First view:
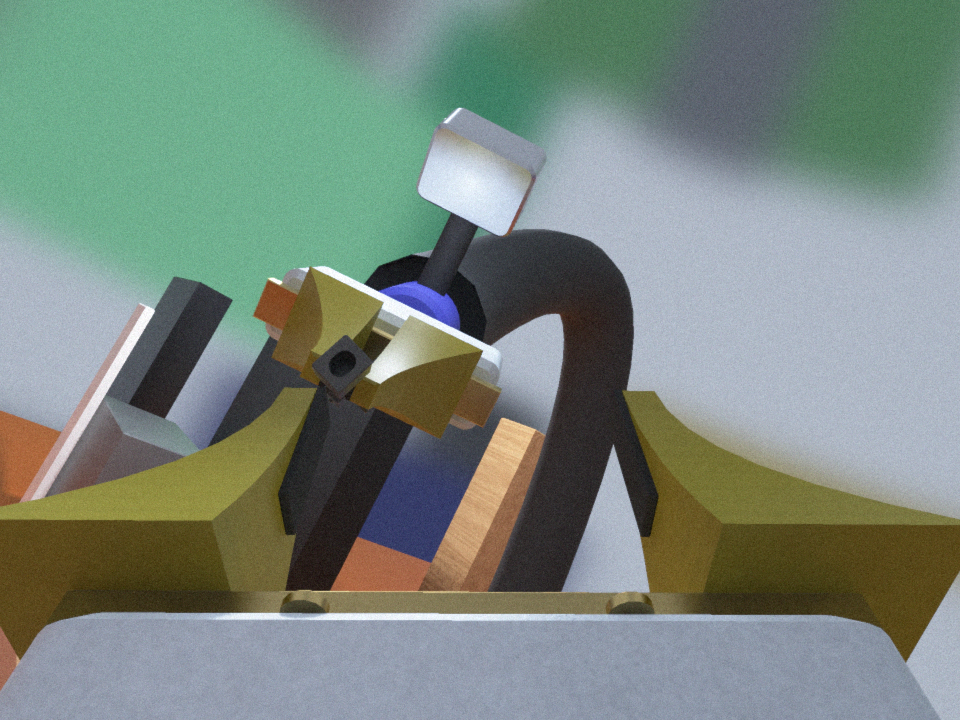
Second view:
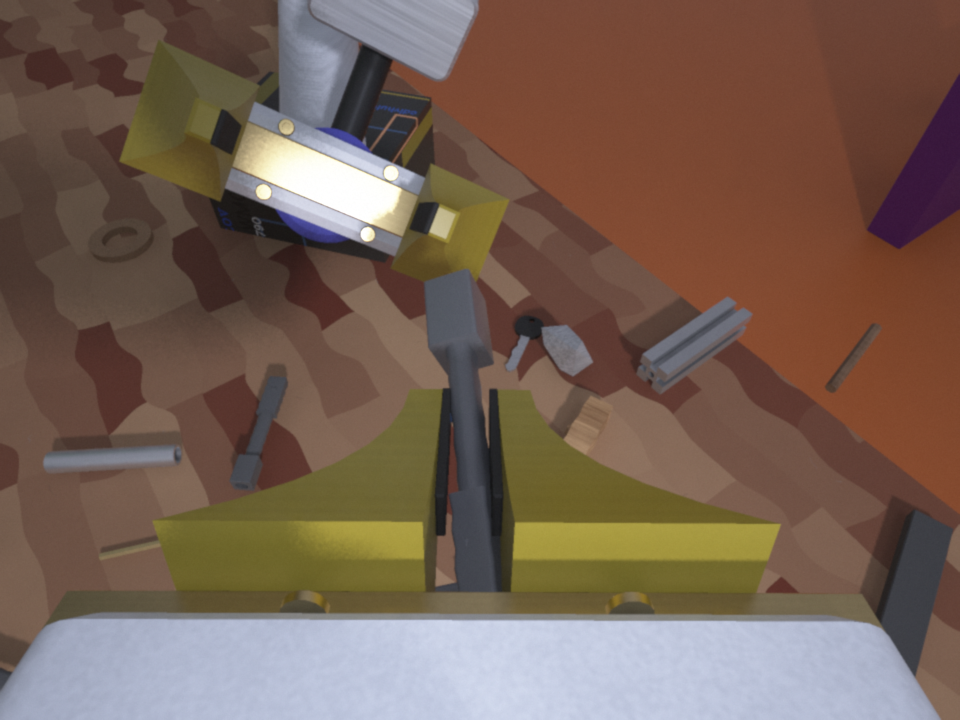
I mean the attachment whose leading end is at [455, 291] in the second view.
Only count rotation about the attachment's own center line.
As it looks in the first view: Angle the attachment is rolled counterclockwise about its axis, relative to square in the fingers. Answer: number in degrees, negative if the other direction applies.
-20
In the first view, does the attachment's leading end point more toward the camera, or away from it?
toward
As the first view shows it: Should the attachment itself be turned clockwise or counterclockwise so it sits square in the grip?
counterclockwise
